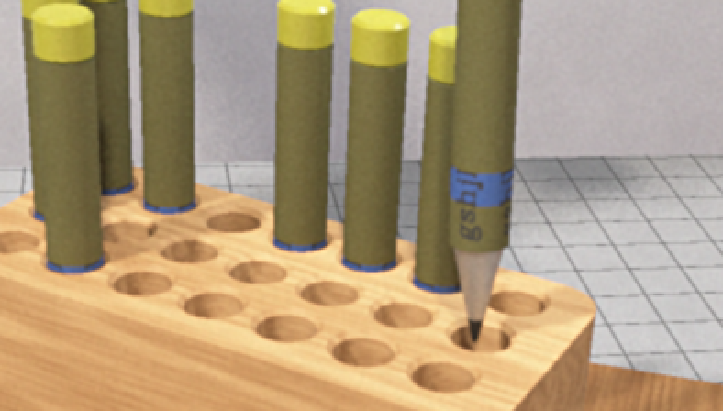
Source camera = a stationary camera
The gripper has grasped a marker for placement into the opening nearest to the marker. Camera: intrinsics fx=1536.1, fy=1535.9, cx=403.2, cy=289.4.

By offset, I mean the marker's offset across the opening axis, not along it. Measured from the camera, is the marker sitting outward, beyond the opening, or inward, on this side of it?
Inward
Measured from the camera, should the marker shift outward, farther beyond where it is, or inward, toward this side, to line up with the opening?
Outward
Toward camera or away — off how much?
3.9 mm toward the camera.
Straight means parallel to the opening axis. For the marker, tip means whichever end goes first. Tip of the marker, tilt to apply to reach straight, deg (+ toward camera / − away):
-4°
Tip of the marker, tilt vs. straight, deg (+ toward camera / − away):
4°
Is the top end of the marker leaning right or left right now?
Left
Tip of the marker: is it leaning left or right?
Right.
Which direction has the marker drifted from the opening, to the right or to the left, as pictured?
It has drifted to the left.
